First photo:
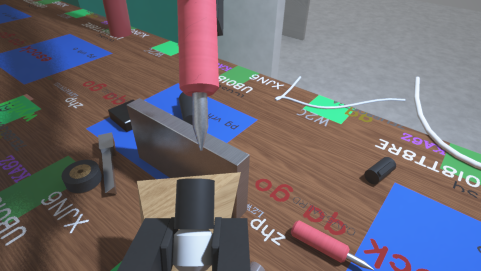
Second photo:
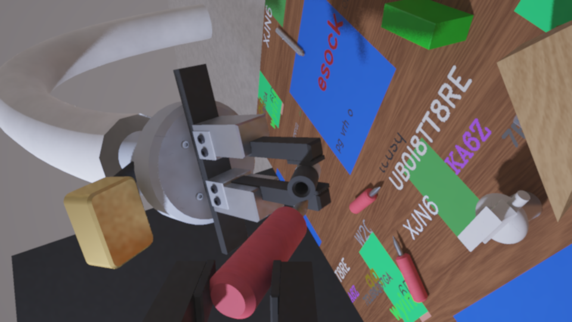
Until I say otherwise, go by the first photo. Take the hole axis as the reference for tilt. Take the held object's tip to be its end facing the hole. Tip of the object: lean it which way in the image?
Left
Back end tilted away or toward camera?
toward
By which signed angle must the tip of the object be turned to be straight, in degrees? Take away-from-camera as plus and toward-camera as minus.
-10°
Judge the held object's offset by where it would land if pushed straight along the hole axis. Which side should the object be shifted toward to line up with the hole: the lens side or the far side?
the lens side
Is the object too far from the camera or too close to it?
Too far from the camera, by 4.0 mm.
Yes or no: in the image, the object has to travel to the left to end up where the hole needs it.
Yes
